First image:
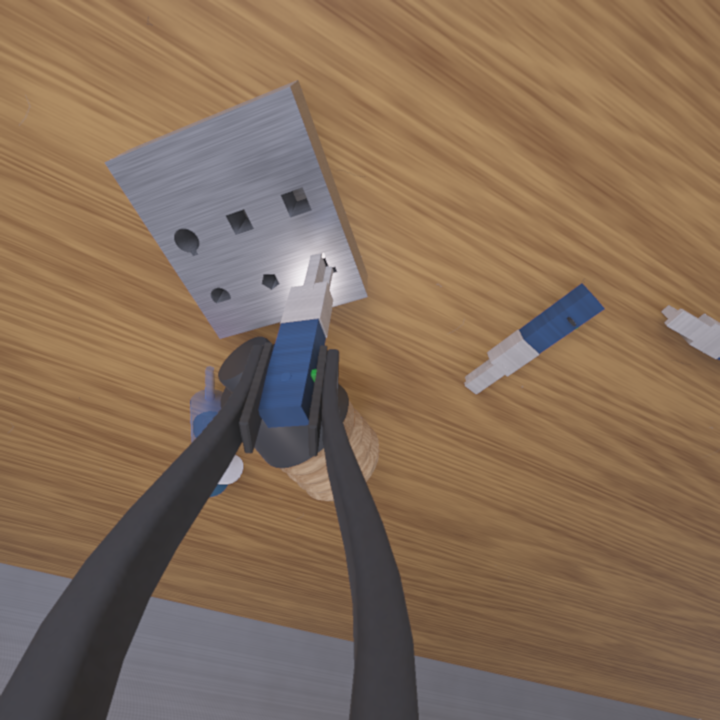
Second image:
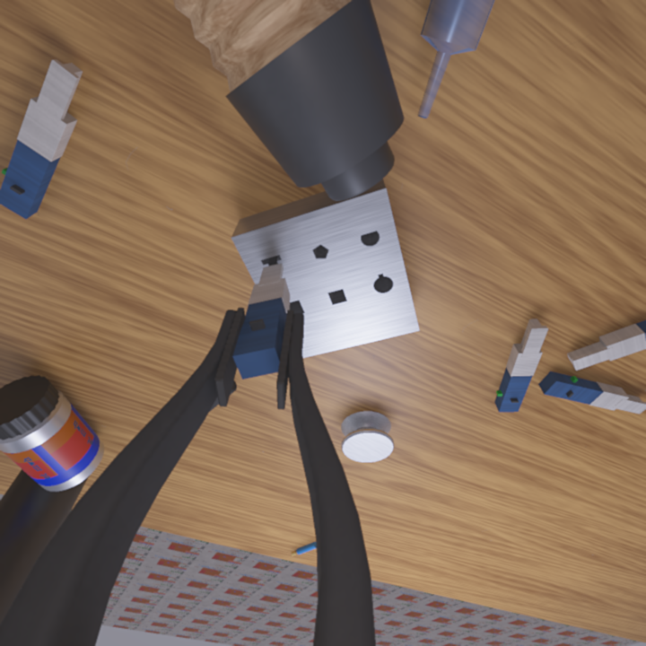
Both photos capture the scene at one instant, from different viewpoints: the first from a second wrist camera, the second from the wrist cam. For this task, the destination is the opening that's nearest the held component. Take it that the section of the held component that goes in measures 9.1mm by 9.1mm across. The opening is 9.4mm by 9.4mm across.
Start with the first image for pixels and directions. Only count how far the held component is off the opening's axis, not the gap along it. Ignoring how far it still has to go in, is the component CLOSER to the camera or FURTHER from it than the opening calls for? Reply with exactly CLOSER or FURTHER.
CLOSER

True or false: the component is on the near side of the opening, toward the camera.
True

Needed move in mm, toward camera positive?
-2.1 mm

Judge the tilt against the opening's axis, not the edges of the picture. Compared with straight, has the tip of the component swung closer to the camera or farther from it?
closer

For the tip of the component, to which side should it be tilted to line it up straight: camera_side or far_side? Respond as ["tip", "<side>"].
["tip", "far_side"]

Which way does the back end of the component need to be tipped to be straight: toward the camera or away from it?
The back end needs to be tipped toward the camera.

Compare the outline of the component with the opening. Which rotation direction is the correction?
Counterclockwise

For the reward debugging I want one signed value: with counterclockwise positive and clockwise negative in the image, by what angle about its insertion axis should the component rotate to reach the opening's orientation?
6.1°

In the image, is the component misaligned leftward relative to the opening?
Yes
